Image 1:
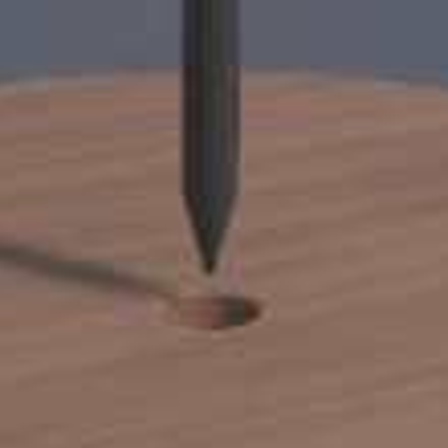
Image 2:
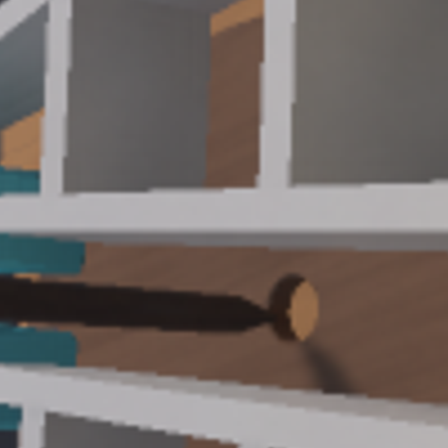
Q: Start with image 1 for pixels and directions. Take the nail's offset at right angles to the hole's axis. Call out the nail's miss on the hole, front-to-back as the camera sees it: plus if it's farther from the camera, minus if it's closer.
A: +0.8 mm
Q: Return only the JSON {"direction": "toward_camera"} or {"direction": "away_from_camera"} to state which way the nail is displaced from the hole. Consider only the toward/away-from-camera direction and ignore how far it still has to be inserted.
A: {"direction": "away_from_camera"}
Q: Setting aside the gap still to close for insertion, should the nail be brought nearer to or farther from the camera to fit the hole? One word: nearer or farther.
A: nearer
